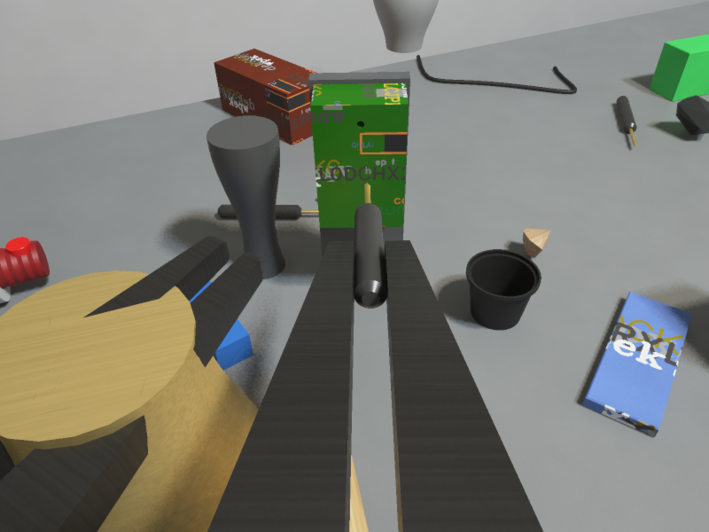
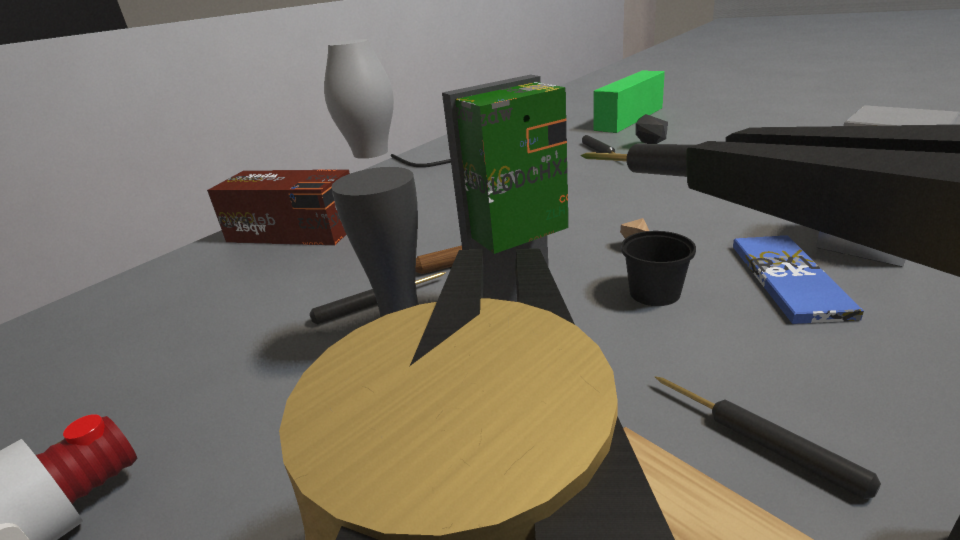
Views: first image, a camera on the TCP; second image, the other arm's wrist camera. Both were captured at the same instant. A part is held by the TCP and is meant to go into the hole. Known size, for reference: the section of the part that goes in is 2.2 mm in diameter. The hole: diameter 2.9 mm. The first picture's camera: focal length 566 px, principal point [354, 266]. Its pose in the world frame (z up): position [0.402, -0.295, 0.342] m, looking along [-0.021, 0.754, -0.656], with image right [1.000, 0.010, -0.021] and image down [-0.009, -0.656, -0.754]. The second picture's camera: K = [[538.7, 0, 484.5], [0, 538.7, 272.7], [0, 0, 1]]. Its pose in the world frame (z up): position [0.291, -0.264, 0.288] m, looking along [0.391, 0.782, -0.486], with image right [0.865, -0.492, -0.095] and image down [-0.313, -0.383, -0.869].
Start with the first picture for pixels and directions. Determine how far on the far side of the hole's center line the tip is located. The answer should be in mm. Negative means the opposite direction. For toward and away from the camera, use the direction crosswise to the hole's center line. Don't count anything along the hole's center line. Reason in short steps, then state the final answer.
The first picture: tip at [366, 183], hole at [360, 124]
The second picture: tip at [580, 155], hole at [526, 118]
Let g be the gap along the axis, d the offset away from the first picture's camera, and s the offset to the right in the first picture
s ≈ 2.2 mm
In the first picture it looks 20.3 mm out along the axis: 0.45 g + 0.89 d - 0.01 s = 20.3
In the second picture it looks 6.5 mm across the axis (down is positive): 0.92 d - 0.4 s = 6.5
Solving: g = 29.3 mm, d = 8.0 mm
=> 8.0

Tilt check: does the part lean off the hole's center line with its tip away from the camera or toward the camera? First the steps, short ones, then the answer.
If it were straight, the part would be seen about 33° from end-on
It's seen about 22° from end-on
Its tail end leans 33 - 22 = 11° toward the camera, so its tip points away from the camera
=> away
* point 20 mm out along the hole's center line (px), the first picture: [360, 150]
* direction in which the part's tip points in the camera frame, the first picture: [0.01, -0.51, 0.86]
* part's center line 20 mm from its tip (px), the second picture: [621, 157]
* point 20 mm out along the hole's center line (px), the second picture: [559, 128]
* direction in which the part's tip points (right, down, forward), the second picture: [-0.47, -0.22, 0.85]
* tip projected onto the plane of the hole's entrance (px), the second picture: [532, 139]
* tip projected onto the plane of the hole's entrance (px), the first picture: [366, 143]
